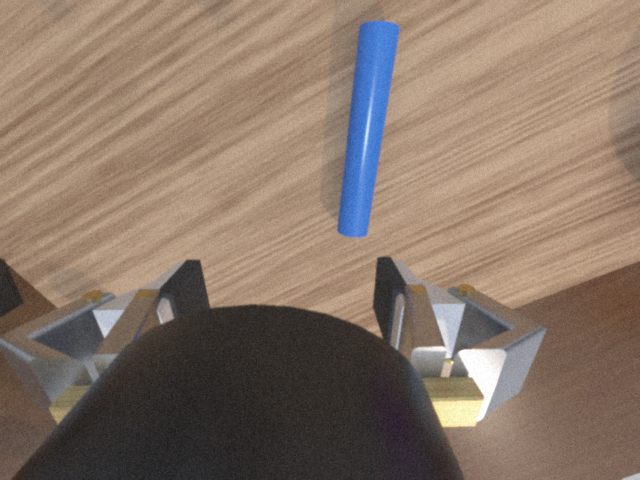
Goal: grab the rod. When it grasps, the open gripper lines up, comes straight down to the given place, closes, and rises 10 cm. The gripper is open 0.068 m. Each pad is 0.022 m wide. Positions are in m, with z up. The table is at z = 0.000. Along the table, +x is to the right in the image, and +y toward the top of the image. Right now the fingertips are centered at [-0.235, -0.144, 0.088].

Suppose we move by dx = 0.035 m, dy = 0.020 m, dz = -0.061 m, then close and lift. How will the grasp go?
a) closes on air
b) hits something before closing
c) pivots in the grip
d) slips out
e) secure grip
a

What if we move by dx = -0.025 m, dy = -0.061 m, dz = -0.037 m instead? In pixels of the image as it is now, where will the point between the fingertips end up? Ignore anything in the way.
[259, 334]

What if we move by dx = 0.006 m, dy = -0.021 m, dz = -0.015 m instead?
[306, 303]

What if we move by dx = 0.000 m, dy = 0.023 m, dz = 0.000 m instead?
[288, 232]

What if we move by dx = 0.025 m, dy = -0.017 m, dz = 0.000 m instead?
[350, 317]
